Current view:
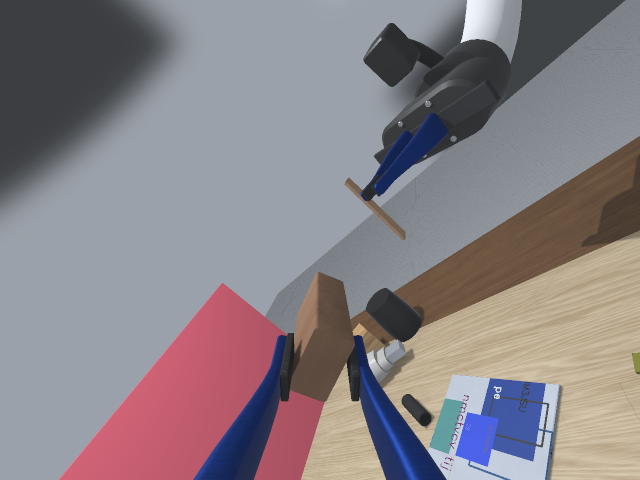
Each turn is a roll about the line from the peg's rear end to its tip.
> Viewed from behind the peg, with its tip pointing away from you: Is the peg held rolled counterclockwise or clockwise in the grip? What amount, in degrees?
23° clockwise
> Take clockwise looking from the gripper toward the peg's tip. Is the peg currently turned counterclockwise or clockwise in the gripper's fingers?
Clockwise
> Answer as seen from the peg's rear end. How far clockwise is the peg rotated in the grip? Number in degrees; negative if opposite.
23
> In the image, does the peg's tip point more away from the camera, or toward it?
Away
